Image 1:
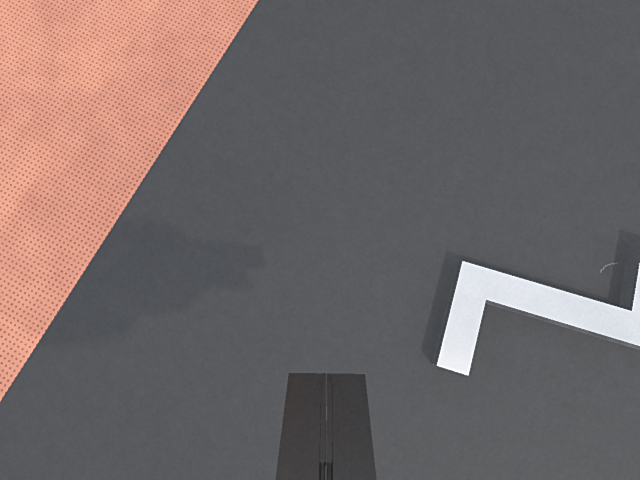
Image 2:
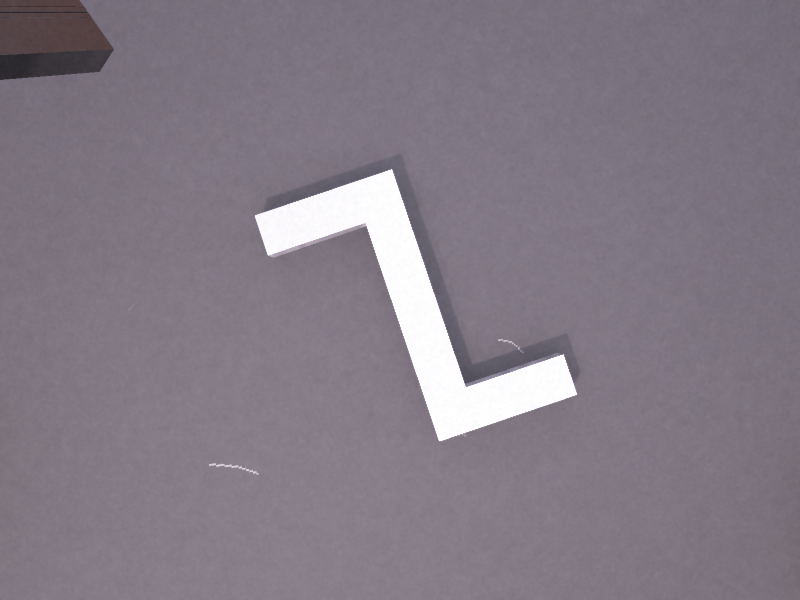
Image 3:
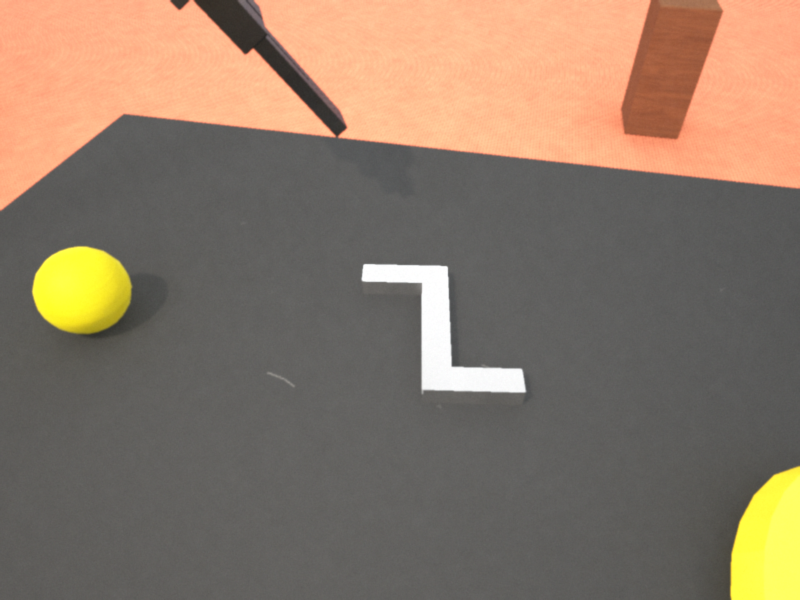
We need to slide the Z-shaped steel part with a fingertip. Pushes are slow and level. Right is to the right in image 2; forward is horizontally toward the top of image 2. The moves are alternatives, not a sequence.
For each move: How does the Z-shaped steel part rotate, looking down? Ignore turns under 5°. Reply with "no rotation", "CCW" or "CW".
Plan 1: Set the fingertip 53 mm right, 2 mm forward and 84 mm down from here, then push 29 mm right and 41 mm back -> no rotation
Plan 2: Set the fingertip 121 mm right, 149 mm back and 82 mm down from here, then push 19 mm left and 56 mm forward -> no rotation
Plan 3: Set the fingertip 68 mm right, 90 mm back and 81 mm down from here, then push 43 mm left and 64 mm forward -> CW
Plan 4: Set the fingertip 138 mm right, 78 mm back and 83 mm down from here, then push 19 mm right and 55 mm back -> CW
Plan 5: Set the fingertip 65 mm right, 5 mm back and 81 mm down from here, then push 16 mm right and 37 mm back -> no rotation
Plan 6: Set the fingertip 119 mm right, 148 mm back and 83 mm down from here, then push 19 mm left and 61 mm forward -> no rotation
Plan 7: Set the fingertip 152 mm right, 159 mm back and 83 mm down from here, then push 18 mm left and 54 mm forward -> CCW
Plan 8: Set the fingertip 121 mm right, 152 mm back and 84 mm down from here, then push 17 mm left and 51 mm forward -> no rotation
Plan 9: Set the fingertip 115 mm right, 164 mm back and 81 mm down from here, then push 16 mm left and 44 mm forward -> no rotation
